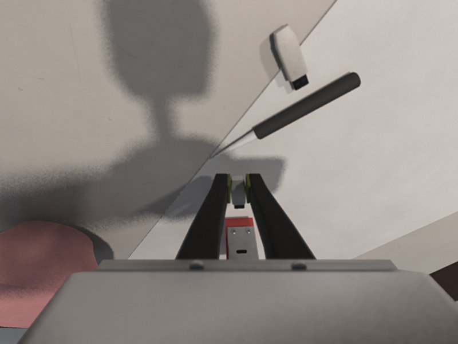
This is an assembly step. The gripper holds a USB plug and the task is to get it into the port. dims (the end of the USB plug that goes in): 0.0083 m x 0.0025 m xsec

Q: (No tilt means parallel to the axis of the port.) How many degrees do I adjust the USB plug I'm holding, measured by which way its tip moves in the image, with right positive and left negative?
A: -4.8°
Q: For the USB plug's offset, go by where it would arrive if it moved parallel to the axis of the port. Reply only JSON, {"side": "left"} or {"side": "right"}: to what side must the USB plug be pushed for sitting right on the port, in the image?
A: {"side": "right"}
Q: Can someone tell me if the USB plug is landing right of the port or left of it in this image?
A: It's landing left of it.
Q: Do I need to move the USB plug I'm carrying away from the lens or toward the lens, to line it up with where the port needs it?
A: I need to move it toward the lens.
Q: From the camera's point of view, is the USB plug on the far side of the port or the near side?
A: The far side
